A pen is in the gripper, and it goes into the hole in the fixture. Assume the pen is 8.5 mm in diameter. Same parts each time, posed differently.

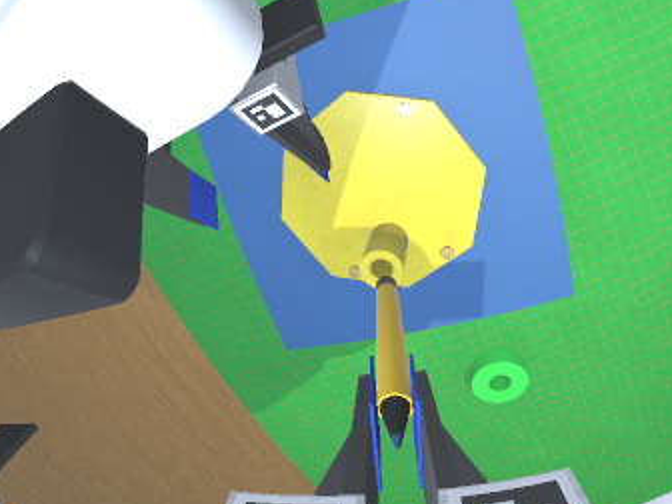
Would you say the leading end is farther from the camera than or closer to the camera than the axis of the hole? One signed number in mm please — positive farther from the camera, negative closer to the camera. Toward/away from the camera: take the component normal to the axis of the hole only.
+3

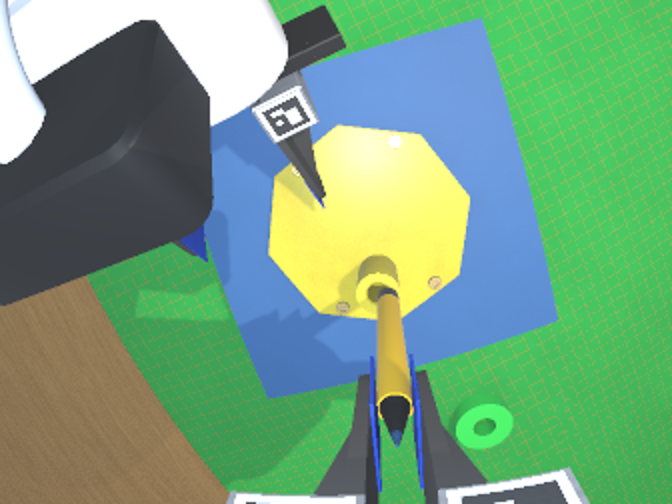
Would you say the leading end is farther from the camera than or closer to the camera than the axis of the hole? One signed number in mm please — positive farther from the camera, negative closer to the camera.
0

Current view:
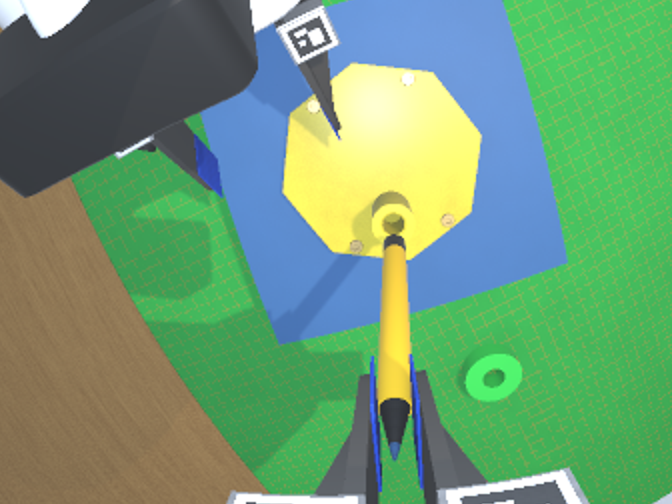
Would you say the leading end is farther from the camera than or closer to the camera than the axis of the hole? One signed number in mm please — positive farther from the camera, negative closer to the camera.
+4

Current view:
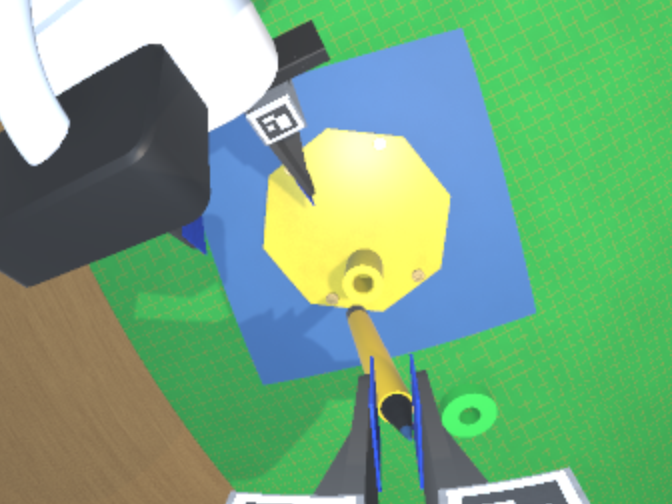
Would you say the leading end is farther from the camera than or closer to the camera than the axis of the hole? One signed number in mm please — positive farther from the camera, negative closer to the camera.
+6

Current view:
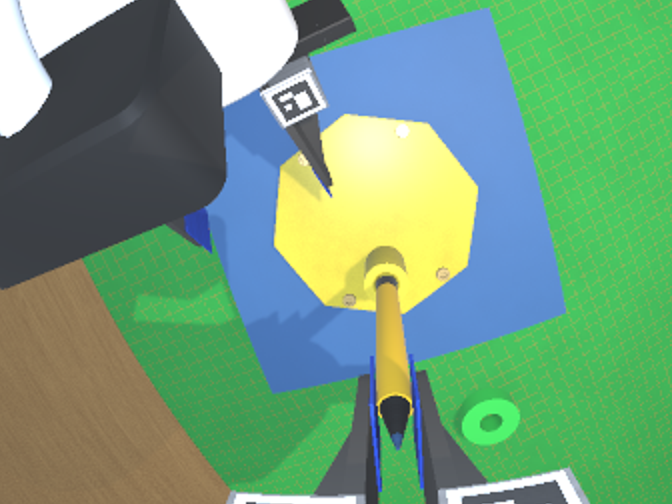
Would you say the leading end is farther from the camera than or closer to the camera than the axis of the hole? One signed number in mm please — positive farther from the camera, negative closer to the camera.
0
